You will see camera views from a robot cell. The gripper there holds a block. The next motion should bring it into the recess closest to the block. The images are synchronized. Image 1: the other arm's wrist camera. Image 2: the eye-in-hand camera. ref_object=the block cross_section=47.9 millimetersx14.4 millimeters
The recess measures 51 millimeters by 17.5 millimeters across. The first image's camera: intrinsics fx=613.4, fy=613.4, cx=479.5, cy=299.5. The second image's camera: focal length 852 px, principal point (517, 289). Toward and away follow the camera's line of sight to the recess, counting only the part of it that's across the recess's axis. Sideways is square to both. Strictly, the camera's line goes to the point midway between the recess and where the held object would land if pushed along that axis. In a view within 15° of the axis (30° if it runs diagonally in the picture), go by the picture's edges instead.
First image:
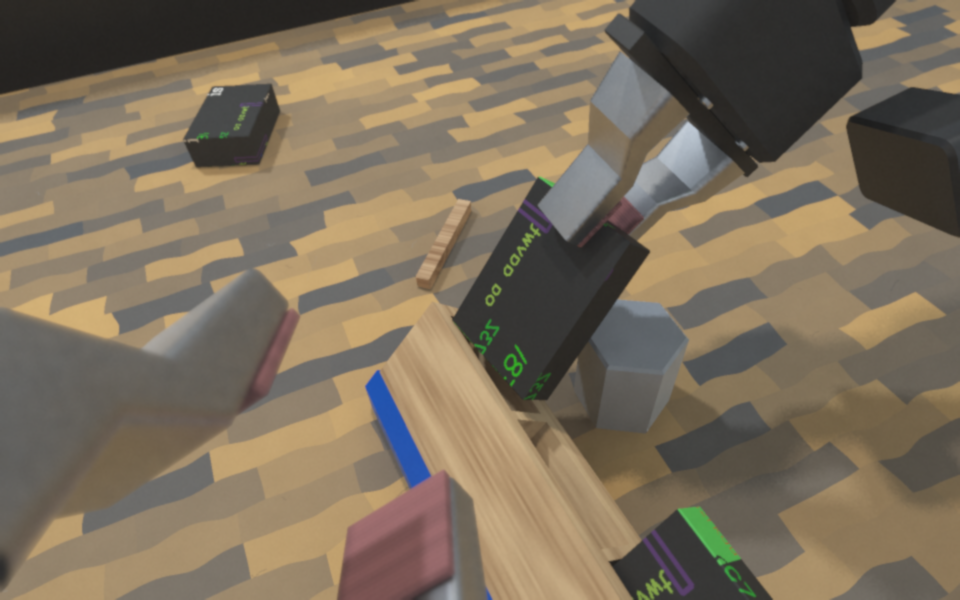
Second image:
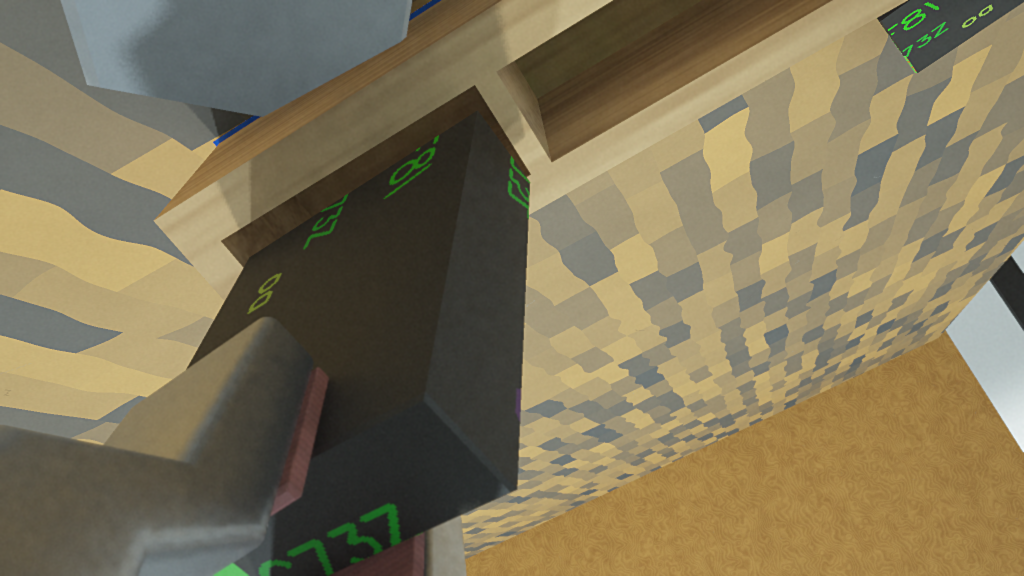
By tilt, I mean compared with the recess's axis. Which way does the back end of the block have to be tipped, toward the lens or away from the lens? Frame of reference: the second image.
Toward the lens

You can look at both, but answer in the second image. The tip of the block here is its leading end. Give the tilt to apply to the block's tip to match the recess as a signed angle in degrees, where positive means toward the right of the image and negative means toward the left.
-2°

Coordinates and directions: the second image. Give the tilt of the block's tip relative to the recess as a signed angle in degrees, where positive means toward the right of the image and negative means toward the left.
+2°

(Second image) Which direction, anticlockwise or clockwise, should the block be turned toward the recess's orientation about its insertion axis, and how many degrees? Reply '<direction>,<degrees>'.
clockwise,3

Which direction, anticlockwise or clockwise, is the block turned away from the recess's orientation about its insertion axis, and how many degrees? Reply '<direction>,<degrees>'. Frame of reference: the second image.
anticlockwise,3

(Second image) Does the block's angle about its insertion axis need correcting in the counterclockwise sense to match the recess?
No.

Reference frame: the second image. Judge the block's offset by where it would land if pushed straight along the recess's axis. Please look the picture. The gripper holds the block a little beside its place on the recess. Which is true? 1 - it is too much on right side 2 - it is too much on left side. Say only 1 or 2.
1
